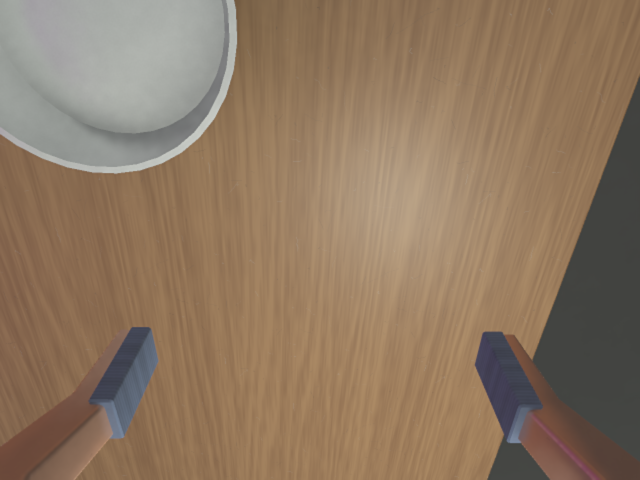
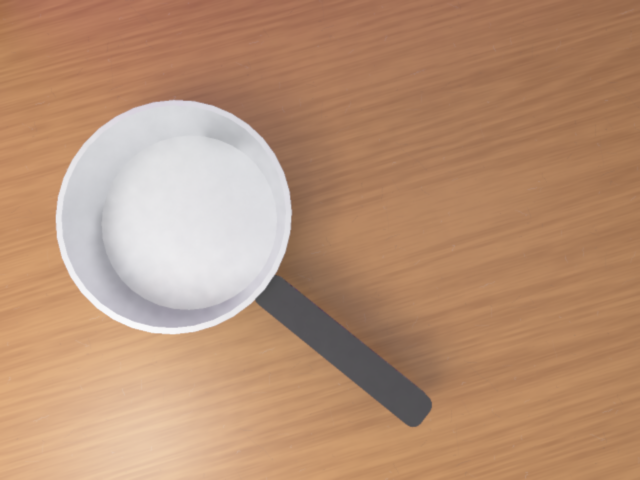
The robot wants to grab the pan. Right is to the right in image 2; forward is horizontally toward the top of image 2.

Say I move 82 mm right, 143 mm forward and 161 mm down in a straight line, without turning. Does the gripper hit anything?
Yes.
